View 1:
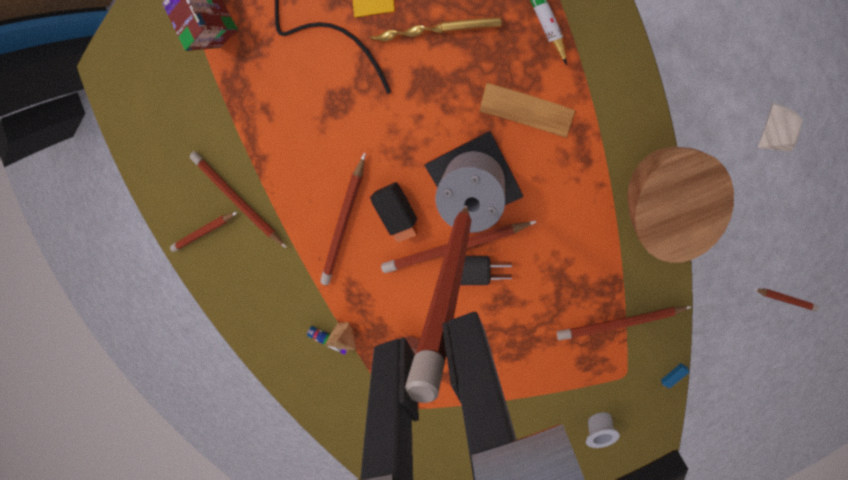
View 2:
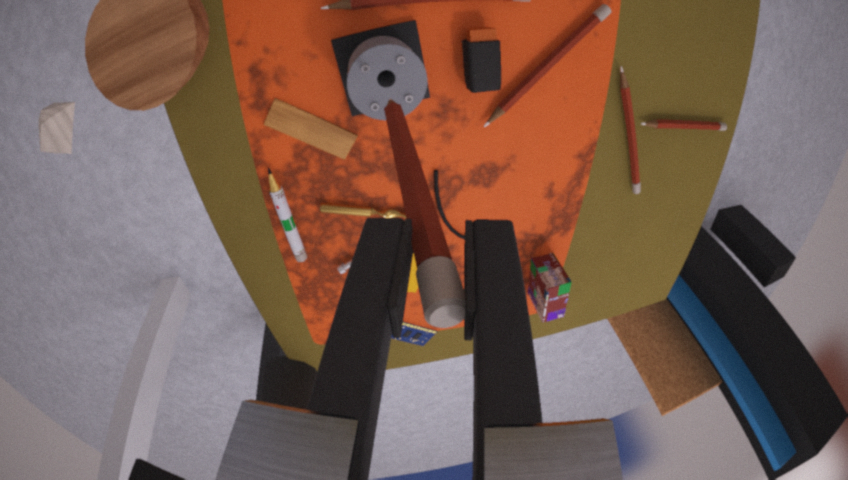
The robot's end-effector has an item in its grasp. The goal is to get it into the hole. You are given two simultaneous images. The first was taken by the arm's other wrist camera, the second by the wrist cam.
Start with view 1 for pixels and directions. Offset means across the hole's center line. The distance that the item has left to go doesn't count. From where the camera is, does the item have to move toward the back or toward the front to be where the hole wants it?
back
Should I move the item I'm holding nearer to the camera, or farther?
I should move it farther.
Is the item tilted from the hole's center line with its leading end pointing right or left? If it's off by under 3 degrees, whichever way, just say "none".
none
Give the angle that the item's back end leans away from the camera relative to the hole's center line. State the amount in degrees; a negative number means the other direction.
-1
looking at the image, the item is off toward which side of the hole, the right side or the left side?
the left side
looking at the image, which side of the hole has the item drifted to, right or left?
left
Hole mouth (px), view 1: (472, 204)
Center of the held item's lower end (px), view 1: (466, 206)
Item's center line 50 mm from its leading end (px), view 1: (458, 242)
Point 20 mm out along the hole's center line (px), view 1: (469, 216)
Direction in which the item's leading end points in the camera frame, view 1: [0.19, -0.44, 0.88]
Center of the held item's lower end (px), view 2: (390, 99)
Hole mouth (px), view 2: (386, 78)
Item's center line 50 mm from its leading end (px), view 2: (399, 133)
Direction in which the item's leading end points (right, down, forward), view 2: [-0.16, -0.63, 0.76]
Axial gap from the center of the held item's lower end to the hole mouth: 20.1 mm
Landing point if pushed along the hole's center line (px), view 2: (387, 90)
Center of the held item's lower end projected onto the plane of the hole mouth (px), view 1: (468, 195)
